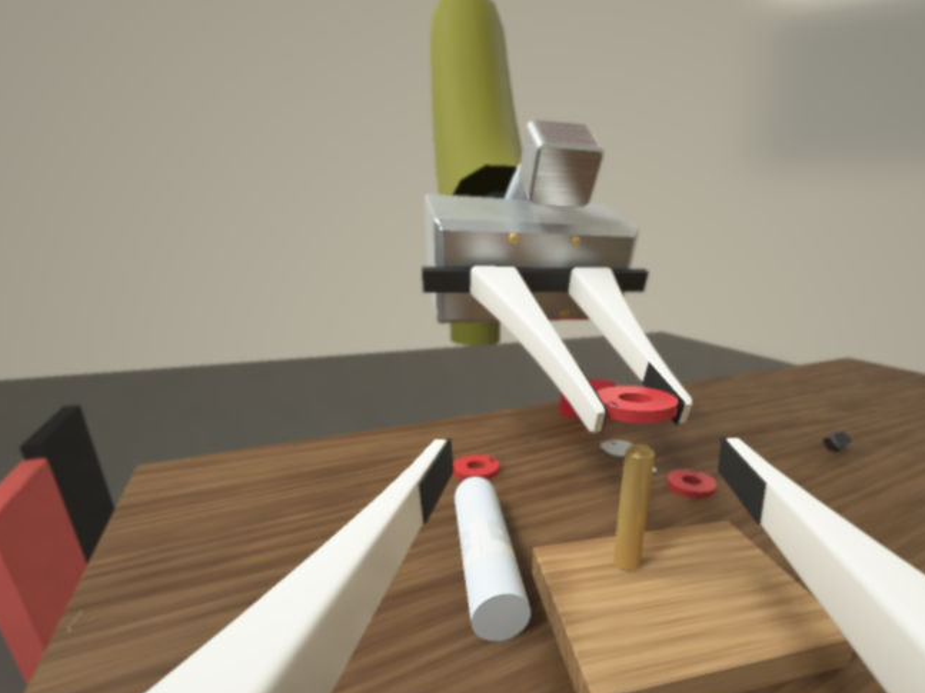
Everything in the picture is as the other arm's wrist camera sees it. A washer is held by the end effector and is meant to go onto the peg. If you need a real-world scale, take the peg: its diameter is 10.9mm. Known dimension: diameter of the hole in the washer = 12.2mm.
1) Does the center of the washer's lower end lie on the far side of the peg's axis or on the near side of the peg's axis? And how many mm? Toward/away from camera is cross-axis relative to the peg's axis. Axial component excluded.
Near side, 1.9 mm
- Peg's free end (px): (640, 448)
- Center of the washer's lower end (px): (634, 409)
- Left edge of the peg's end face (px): (630, 447)
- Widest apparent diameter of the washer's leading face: 83 px
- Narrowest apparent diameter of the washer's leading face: 25 px
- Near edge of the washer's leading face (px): (632, 423)
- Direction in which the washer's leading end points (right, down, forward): [-0.02, 0.94, 0.34]
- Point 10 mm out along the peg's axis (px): (643, 423)
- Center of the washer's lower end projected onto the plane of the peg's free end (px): (629, 449)
